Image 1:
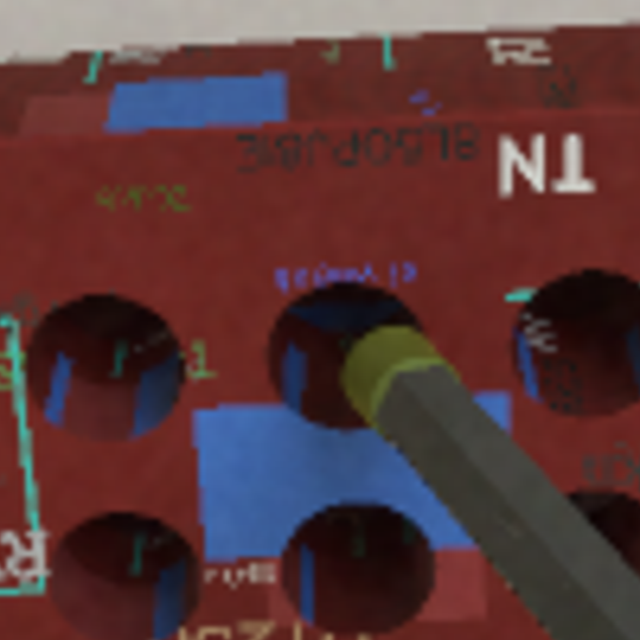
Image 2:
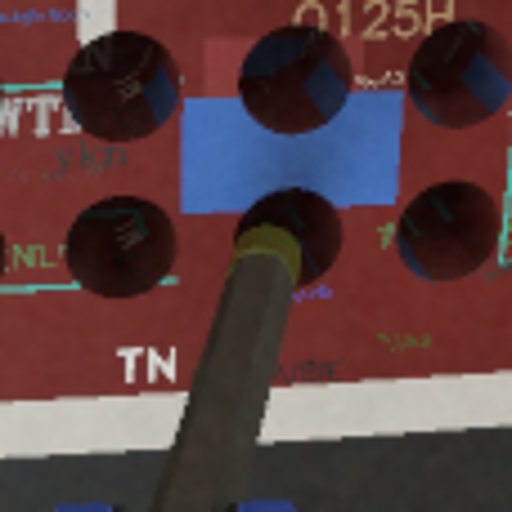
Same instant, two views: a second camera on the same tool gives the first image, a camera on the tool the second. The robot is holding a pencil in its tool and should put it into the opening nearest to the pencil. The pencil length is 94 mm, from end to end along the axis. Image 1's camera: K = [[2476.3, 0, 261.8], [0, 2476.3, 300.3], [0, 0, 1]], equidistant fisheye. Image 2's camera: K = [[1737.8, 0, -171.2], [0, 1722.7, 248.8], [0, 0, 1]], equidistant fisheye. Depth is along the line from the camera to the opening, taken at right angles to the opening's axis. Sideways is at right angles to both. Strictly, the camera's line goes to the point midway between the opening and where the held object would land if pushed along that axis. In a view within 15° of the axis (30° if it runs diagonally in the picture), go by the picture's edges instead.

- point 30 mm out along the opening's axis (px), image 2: (341, 342)
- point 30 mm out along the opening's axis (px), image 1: (352, 503)
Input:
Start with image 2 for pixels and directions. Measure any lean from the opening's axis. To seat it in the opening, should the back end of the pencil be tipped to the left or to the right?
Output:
right
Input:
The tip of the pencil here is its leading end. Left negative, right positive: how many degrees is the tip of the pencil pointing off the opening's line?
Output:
16°
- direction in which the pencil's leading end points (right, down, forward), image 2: [0.33, -0.40, 0.85]
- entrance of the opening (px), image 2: (288, 239)
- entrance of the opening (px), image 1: (347, 357)
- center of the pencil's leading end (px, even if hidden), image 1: (385, 366)
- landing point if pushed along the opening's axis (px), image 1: (384, 352)
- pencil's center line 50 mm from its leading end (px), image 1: (606, 622)
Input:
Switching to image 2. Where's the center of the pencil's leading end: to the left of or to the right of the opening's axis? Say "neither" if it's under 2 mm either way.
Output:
left
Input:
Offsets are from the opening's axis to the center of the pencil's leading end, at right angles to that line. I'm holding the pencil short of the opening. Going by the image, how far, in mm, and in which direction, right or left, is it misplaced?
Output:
3 mm, left
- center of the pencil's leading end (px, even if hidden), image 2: (268, 253)
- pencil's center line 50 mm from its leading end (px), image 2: (217, 435)
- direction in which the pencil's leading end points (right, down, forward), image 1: [-0.30, -0.37, 0.88]
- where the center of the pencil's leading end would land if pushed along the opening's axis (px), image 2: (263, 243)
